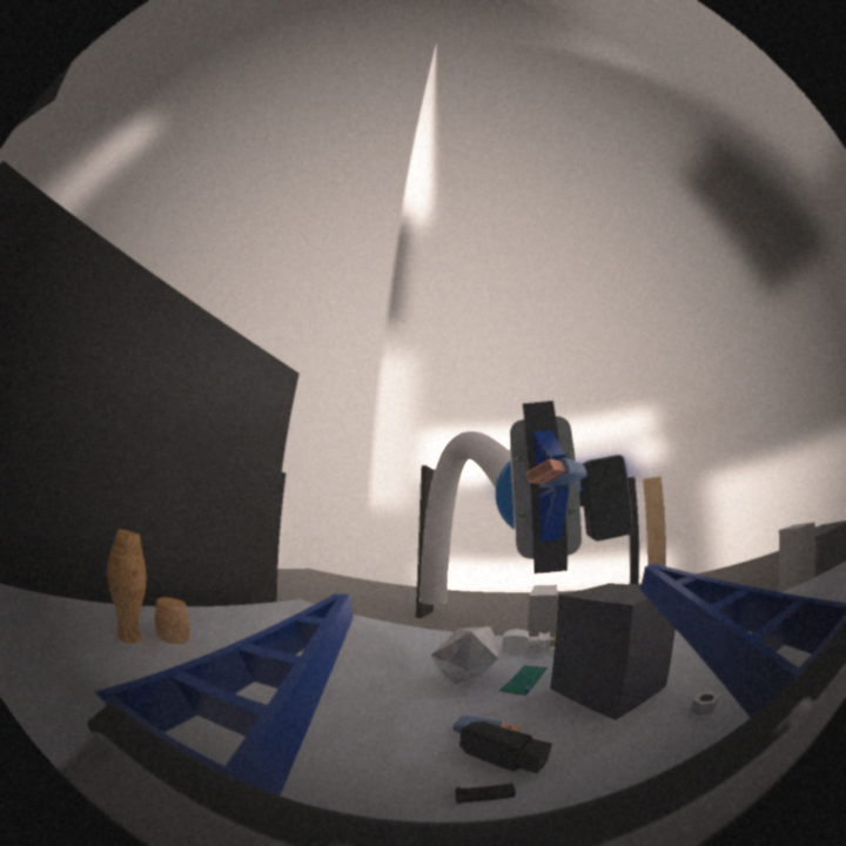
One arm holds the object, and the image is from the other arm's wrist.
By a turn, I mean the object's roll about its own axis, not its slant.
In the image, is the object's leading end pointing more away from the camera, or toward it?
toward
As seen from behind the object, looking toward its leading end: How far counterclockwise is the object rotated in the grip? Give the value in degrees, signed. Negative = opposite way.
-18
